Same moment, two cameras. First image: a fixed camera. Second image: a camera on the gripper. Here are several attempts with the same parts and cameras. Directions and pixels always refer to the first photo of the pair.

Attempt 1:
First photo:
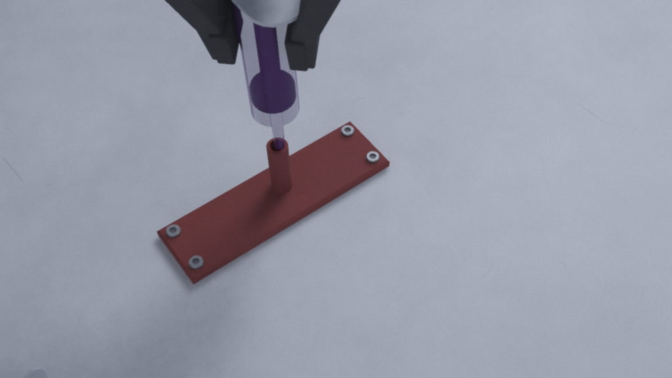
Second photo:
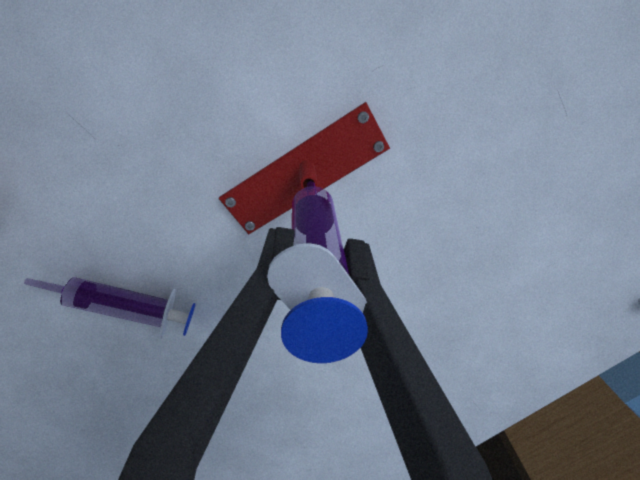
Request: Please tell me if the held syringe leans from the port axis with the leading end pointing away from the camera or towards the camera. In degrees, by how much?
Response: 2° away
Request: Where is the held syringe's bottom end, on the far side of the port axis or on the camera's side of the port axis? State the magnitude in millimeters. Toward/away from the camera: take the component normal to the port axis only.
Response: 1 mm to the camera's side
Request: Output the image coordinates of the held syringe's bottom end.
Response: [279, 145]

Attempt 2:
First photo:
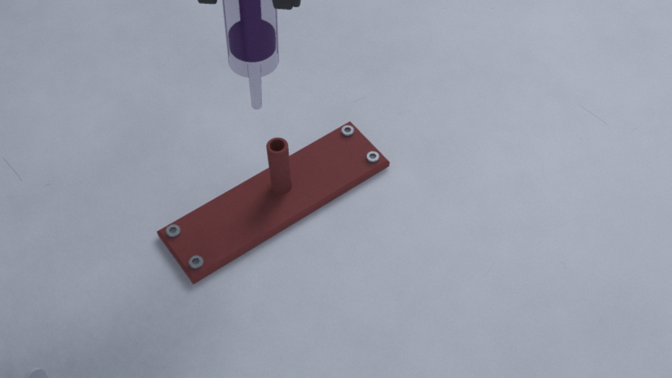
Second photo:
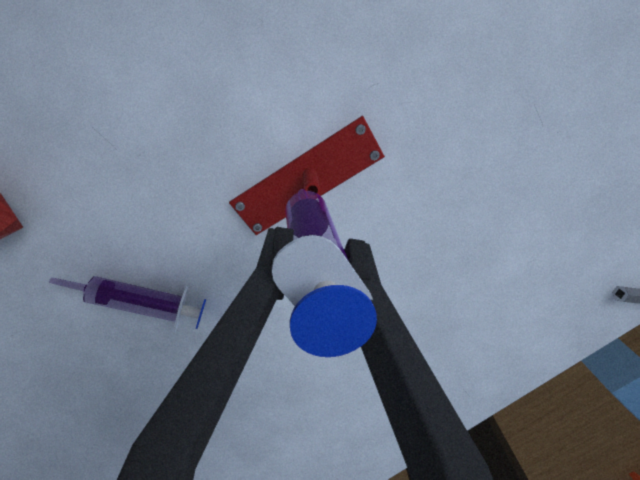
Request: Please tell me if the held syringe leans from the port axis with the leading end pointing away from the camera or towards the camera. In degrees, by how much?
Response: 2° towards
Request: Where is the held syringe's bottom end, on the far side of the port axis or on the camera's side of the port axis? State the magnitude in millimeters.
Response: 6 mm to the far side
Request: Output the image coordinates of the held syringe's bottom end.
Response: [256, 105]

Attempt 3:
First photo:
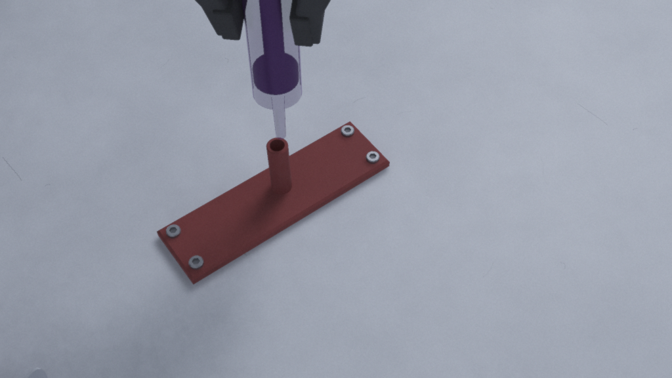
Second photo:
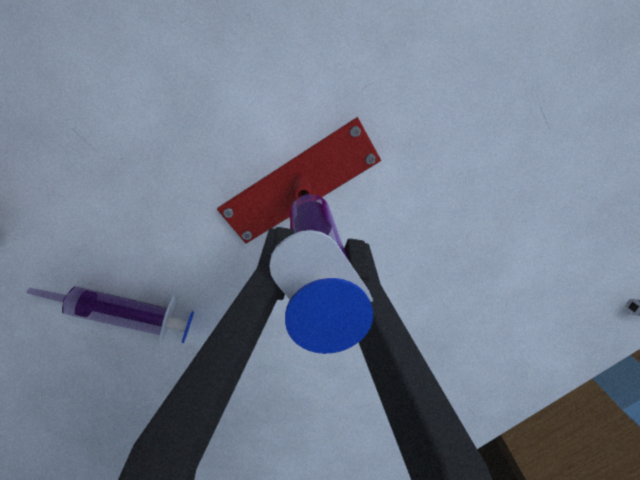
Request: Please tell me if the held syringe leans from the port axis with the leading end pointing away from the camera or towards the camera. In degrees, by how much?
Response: 3° towards
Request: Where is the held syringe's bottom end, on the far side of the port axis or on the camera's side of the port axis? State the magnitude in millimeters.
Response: 0 mm
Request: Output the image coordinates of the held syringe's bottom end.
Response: [280, 135]

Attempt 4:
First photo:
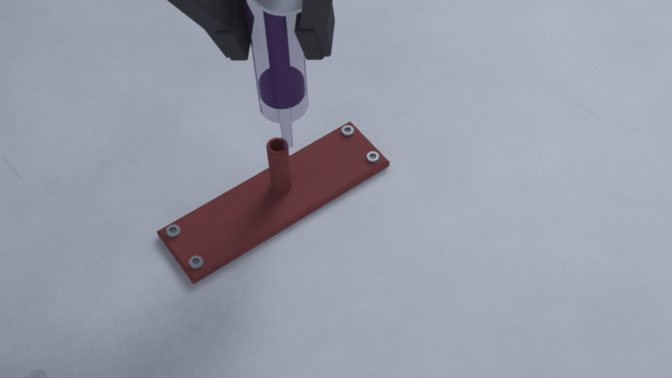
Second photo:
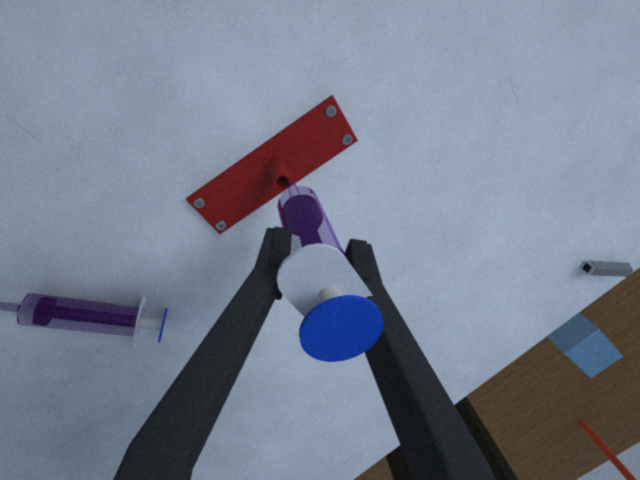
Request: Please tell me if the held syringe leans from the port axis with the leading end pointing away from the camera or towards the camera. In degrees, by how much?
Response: 0°
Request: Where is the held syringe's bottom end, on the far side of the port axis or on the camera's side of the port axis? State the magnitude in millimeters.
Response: 2 mm to the camera's side
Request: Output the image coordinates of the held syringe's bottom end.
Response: [287, 144]

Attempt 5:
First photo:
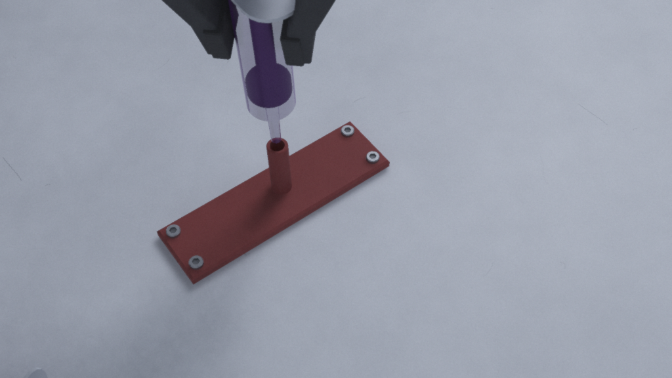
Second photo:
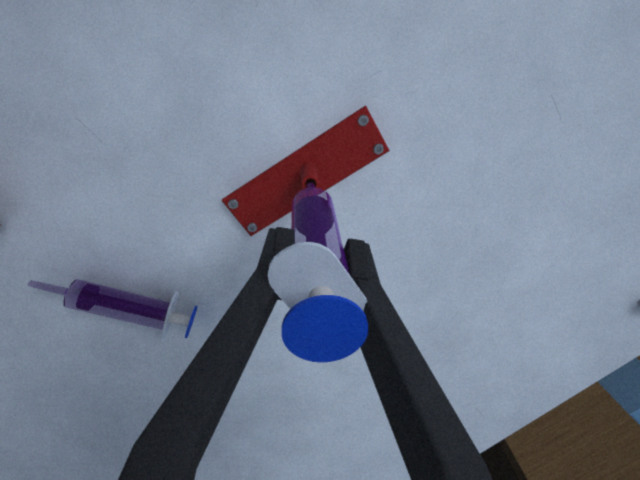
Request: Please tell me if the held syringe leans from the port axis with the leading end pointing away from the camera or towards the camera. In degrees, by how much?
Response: 3° away
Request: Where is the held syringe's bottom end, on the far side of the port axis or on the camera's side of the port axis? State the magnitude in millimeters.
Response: 0 mm
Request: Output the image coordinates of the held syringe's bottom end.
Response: [276, 139]
